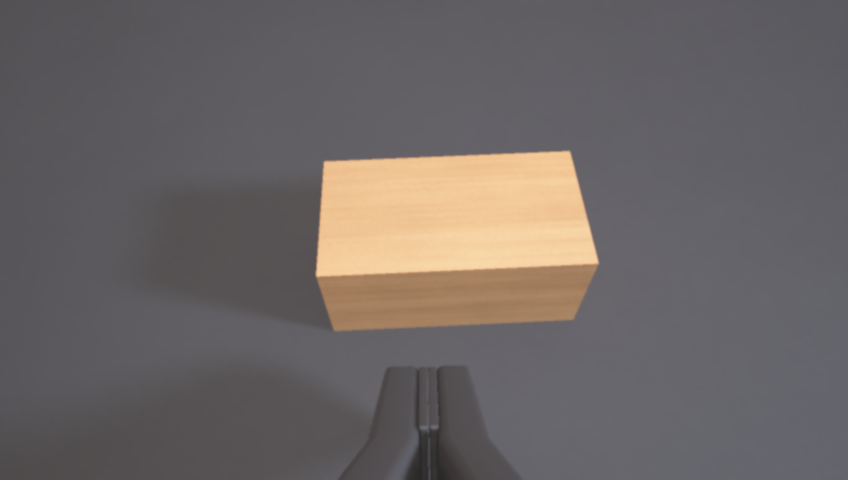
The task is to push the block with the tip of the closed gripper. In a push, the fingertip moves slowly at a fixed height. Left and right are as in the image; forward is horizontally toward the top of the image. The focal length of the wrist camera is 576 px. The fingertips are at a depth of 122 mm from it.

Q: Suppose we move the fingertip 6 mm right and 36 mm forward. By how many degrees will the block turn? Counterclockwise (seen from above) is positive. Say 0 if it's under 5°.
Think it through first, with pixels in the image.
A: The push goes from [428, 404] to [451, 260].
In the image, it goes mostly up.
The center of mass is at [450, 242].
The push's line passes through the center of mass.
Pushing up, through the center of mass, slides it with almost no turn.
Answer: 0

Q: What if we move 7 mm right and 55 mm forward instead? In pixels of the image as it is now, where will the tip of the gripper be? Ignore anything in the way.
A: [454, 199]

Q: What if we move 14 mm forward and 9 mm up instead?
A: [427, 326]
